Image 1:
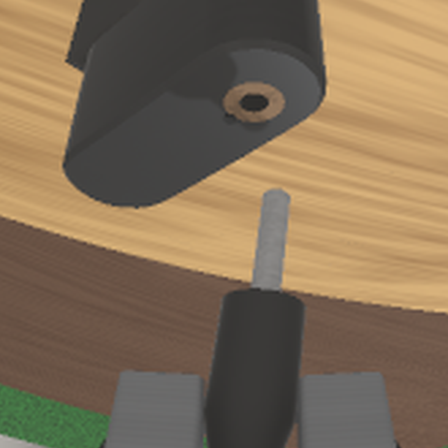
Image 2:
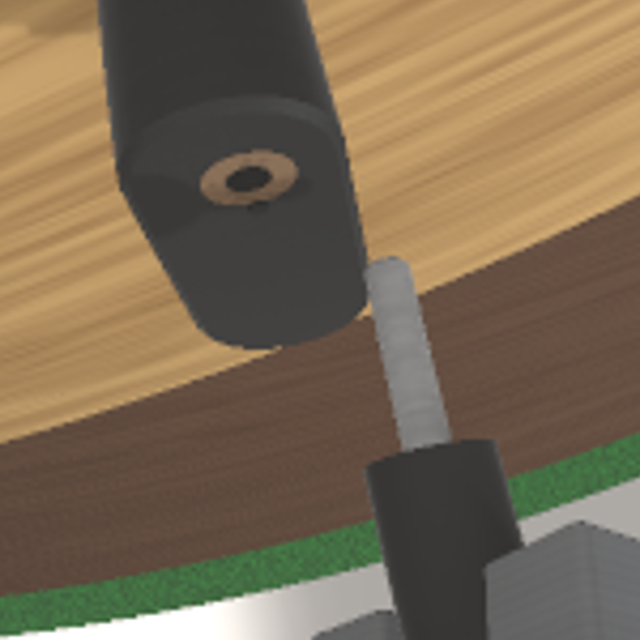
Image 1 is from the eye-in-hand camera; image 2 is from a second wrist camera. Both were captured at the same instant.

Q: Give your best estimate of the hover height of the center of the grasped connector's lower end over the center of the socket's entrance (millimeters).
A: 8.7 mm

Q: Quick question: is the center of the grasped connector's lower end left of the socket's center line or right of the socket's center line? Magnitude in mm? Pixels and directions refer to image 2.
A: Right, 9.6 mm

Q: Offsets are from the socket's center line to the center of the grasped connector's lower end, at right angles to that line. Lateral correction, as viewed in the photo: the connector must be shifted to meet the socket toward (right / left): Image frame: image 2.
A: Left

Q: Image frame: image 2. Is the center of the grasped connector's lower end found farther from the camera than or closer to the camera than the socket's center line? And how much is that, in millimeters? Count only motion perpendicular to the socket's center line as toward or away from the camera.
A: Farther, 5.0 mm

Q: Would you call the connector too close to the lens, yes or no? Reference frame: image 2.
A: No

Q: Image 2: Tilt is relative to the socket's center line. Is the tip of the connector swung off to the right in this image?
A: Yes.

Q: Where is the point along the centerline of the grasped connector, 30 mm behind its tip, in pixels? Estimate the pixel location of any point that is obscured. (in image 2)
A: (465, 596)

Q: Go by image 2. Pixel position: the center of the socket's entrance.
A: (248, 179)

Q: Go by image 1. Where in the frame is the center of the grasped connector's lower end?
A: (276, 193)

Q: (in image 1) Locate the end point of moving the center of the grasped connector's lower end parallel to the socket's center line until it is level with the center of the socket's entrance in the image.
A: (275, 146)

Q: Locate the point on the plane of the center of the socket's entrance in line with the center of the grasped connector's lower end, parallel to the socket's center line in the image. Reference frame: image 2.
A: (360, 181)

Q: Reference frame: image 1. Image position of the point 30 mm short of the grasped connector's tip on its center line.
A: (252, 390)

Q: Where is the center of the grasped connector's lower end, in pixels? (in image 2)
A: (385, 263)

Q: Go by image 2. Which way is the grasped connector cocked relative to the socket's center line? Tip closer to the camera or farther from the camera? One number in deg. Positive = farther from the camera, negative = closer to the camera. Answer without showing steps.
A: -4.5

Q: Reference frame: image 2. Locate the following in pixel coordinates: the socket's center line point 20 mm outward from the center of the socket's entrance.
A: (299, 387)

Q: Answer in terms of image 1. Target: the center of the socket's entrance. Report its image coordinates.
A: (254, 102)

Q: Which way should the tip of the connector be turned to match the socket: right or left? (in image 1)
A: Left

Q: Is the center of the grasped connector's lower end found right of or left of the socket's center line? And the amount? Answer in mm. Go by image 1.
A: Right, 3.1 mm

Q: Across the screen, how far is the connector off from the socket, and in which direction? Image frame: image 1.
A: 3.1 mm to the right
